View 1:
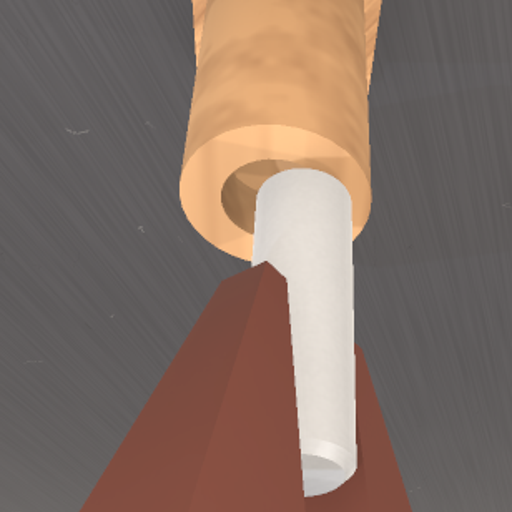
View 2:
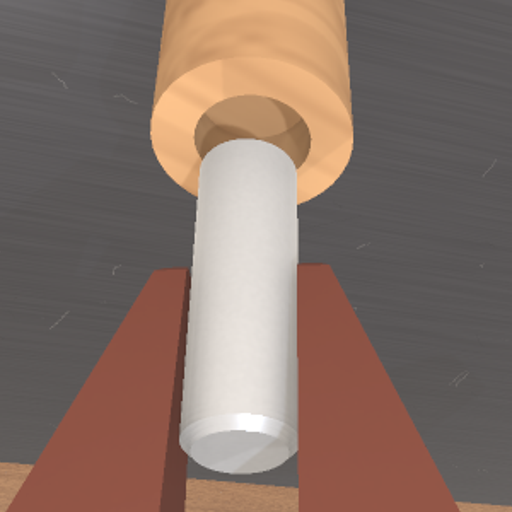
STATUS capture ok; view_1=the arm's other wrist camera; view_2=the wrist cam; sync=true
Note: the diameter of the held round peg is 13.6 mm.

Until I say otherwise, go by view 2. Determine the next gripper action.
Shift the held round peg 4.3 mm nearer to the camera. Then slide it straight in.
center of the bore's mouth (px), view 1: x=276, y=201
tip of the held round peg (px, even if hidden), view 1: x=304, y=198
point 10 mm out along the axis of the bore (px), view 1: x=273, y=253
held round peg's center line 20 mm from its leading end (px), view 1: x=301, y=307
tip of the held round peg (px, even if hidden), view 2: x=248, y=169
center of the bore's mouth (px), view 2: x=252, y=141
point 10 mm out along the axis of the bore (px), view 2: x=251, y=195
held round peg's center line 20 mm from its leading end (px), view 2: x=245, y=280
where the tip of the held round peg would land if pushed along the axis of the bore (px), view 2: x=248, y=164
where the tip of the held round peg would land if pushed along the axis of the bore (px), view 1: x=304, y=194
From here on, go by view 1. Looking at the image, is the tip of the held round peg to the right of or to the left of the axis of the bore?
right
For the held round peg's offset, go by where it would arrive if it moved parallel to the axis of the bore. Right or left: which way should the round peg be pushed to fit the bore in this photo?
It should be pushed to the left.
